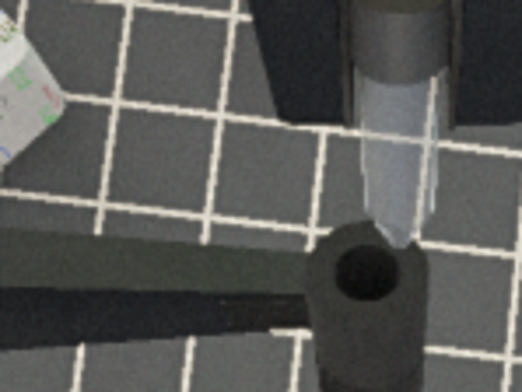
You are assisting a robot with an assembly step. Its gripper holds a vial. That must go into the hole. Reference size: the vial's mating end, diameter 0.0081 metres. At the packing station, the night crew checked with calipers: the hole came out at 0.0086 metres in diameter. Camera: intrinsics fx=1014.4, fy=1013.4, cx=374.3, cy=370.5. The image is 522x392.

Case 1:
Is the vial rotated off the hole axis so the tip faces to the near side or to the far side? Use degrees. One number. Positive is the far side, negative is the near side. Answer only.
-5
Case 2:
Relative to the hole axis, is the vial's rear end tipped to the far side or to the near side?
Far side
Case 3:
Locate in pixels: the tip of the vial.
(399, 242)
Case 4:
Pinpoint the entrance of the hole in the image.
(366, 272)
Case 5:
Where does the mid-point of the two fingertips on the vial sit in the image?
(400, 103)
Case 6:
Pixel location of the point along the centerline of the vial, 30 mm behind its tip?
(400, 45)
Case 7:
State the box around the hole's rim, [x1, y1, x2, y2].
[333, 244, 400, 301]
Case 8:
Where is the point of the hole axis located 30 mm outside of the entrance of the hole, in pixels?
(360, 111)
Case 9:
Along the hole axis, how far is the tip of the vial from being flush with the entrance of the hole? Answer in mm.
6.6 mm
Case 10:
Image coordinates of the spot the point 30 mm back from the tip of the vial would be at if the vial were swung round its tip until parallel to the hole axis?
(401, 63)
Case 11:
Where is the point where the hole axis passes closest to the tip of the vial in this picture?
(365, 243)
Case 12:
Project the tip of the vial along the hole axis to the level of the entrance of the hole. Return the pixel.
(399, 272)
